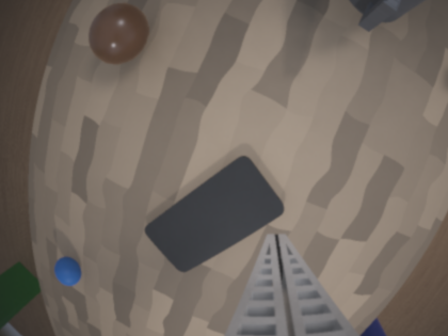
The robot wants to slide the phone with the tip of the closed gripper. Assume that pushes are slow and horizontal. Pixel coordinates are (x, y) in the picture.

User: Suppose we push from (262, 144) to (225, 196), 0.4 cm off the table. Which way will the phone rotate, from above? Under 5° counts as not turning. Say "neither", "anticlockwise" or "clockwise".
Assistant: neither
